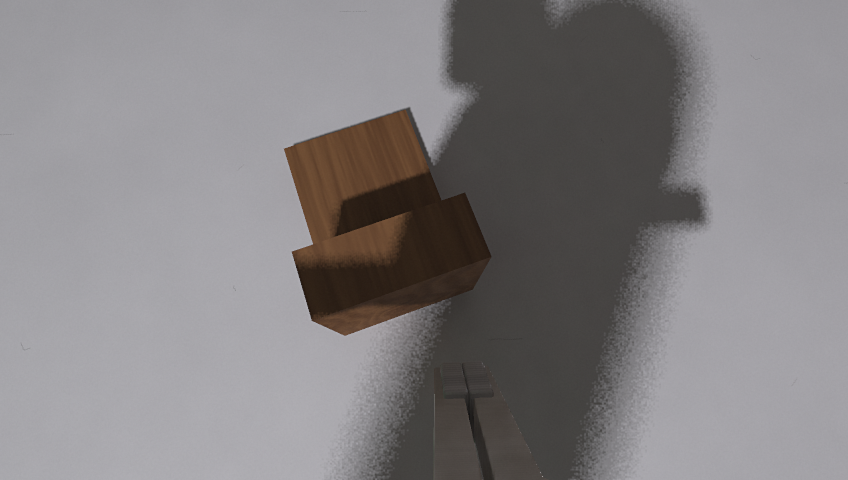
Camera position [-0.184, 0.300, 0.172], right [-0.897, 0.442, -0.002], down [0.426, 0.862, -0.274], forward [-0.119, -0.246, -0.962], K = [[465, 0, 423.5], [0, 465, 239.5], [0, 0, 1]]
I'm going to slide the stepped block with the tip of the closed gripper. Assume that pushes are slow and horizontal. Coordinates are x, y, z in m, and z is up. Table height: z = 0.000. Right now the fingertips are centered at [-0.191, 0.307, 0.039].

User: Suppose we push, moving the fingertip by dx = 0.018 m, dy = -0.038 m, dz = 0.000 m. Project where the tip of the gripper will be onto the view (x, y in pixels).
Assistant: [345, 288]

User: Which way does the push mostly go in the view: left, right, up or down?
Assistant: left

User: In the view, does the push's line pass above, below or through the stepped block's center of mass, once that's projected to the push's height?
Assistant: Below it

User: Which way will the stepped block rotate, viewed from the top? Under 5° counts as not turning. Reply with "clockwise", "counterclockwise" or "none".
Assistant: clockwise
